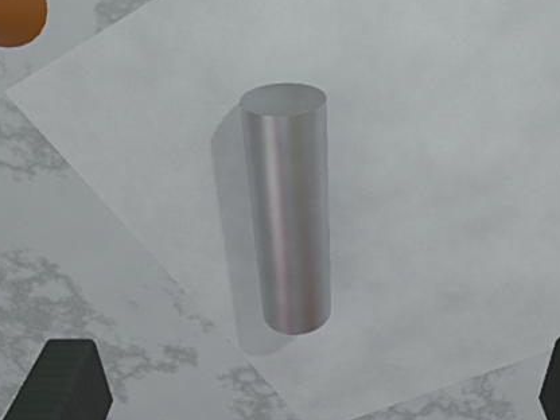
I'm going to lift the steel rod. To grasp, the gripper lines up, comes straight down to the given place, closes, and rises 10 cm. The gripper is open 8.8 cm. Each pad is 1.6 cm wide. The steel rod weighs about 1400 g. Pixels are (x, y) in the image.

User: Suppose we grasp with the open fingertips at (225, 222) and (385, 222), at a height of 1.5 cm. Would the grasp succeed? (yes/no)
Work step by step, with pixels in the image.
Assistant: Way in: clear.
The fingers overlap it by 2.6 cm from their tips.
Width at the pads: 4.0 cm
Once gripped, the pads press on it head-on.
Weight: about 1400 g
Center of mass: (290, 216), 0.8 cm horizontally from the middle of where it's gripped
The pads can hold that.
Answer: yes
